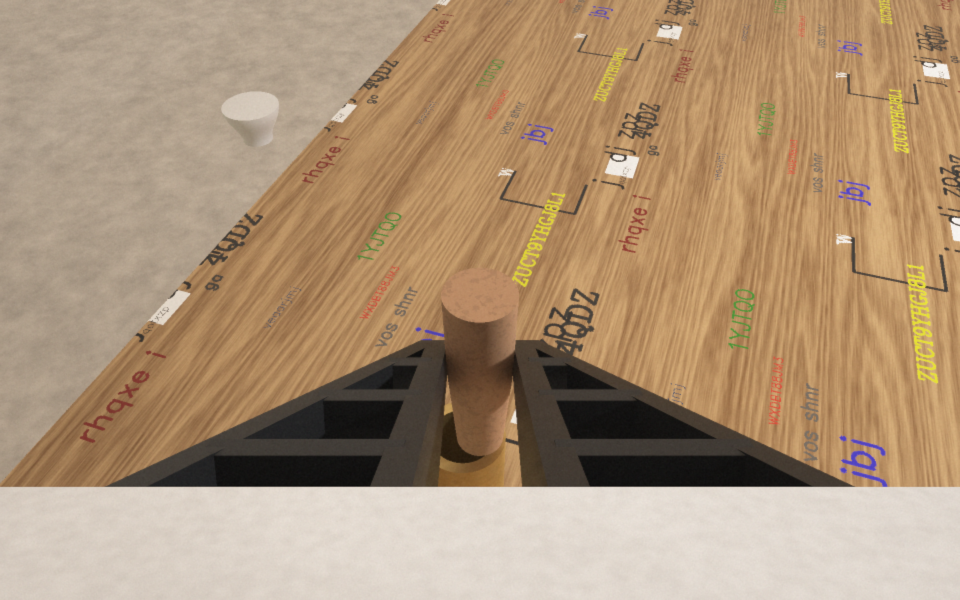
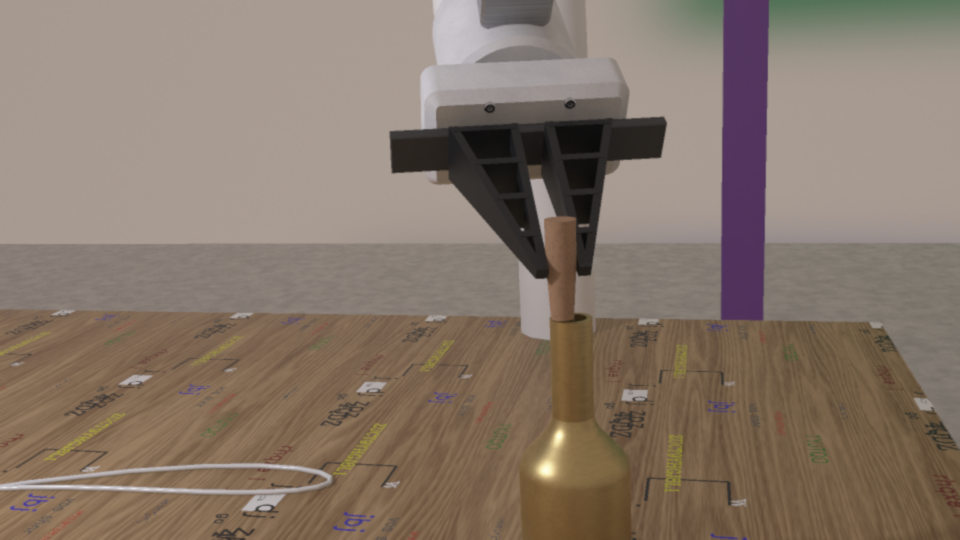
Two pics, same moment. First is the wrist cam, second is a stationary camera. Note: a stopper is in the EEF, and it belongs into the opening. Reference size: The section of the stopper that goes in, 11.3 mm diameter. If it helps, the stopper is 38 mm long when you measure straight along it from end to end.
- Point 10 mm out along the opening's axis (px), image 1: (462, 403)
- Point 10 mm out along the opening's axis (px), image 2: (570, 292)
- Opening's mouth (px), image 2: (571, 317)
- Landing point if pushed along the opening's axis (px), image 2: (562, 318)
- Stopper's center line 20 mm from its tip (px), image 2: (561, 266)
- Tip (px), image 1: (480, 436)
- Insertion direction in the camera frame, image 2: [0.04, 0.98, 0.22]
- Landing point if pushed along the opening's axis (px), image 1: (480, 436)
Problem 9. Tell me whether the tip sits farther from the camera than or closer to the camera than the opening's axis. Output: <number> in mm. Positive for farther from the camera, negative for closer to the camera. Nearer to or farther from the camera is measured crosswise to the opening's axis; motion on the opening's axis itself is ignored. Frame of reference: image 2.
-0.4
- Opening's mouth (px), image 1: (463, 435)
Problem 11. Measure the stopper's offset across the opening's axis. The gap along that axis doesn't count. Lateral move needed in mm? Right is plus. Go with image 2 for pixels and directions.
3.2 mm
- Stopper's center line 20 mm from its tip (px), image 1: (480, 368)
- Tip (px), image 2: (562, 317)
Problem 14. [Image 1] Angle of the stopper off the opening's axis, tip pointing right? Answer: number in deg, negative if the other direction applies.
0.0
